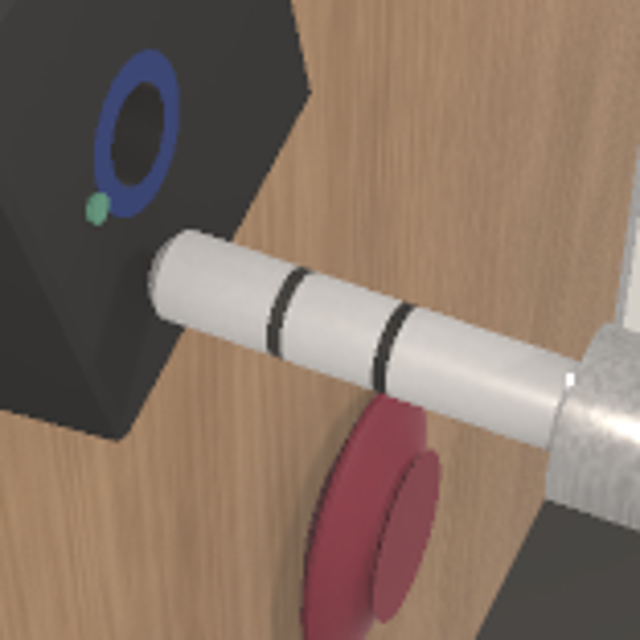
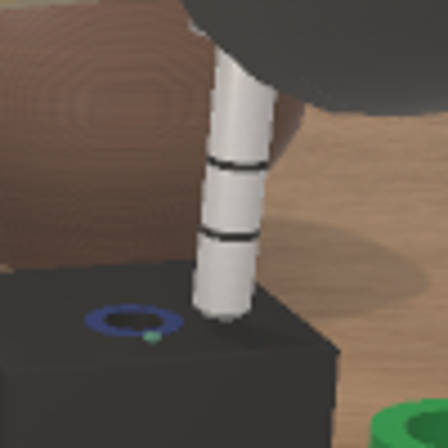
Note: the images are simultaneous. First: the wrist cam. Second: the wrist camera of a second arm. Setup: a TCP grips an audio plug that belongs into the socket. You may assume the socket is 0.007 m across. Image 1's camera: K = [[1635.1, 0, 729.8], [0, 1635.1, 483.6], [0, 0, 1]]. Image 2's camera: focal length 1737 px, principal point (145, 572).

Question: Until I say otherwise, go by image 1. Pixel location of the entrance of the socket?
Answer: (138, 134)
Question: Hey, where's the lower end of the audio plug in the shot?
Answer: (165, 269)
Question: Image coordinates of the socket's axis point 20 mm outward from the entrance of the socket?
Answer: (431, 212)
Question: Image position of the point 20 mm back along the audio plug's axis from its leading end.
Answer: (439, 363)
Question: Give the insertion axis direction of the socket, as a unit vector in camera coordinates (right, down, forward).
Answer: [-0.96, -0.26, 0.07]
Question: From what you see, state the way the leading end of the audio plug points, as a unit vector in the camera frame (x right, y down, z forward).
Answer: [-0.94, -0.32, 0.06]
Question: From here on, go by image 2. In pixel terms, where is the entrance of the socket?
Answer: (134, 321)
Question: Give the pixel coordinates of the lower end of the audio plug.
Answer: (220, 312)
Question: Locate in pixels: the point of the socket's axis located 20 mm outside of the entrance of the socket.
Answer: (139, 139)
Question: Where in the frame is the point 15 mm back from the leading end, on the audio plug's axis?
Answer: (235, 178)
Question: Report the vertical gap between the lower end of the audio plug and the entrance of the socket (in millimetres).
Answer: 1.7 mm
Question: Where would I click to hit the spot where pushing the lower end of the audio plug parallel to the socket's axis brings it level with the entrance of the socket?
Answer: (220, 327)
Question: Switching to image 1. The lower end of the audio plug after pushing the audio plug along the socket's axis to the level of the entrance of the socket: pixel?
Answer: (142, 263)
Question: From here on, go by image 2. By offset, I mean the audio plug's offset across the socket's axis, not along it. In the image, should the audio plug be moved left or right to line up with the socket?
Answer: Left
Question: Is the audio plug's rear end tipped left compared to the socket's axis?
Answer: No
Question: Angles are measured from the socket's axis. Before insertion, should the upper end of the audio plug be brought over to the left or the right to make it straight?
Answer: left
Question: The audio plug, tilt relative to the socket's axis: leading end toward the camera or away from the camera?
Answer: Away
